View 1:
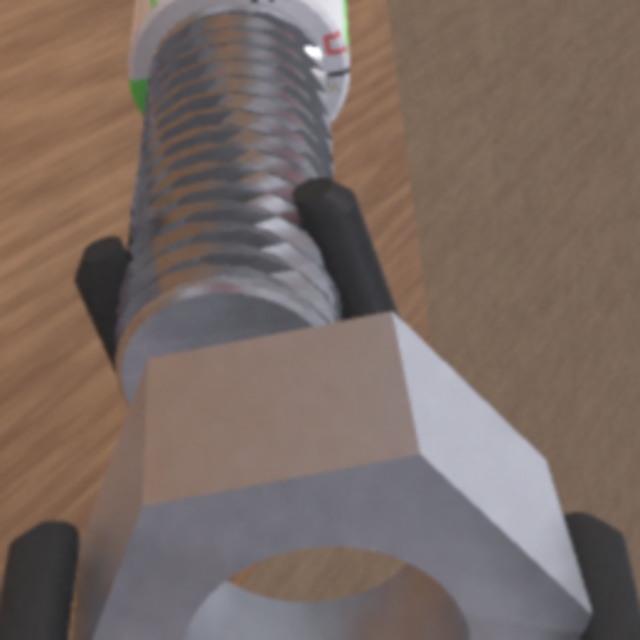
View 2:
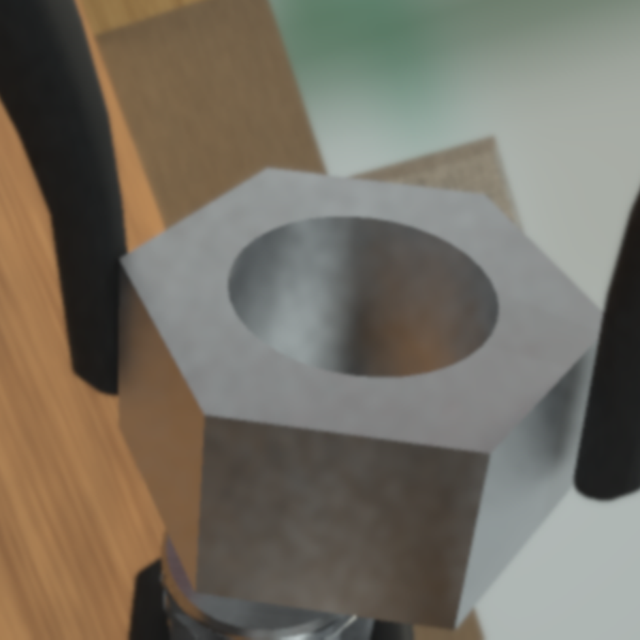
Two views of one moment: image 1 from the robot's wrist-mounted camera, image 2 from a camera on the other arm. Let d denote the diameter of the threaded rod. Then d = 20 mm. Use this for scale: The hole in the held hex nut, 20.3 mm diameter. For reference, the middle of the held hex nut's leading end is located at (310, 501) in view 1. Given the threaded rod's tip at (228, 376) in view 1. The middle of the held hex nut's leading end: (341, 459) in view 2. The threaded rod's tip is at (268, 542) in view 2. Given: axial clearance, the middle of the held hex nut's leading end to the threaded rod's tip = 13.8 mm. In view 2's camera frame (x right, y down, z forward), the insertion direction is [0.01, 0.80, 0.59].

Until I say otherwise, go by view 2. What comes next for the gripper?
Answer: Swing the held hex nut's tail end 4.5° left and 5.1° closer to the camera, pivoting on its leading end. Move the held hex nut 6.2 mm left and 2.6 mm farther from the camera. Then slide it straight on.
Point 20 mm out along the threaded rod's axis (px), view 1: (221, 556)
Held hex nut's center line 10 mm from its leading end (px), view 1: (319, 591)
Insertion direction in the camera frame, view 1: [0.02, -0.51, 0.86]
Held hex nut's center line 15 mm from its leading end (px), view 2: (360, 311)
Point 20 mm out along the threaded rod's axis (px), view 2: (264, 381)
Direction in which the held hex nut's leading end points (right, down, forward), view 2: [-0.07, 0.85, 0.52]
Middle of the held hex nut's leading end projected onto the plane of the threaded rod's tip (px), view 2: (338, 566)
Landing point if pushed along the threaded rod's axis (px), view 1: (307, 382)

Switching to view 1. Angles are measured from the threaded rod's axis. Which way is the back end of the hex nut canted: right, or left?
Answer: It's canted right.

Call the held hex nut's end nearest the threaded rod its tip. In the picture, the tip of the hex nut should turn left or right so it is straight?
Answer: right

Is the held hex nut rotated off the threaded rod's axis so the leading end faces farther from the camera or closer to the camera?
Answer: Farther

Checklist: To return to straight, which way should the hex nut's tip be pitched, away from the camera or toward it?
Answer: The tip should be pitched 6.2° toward the camera.
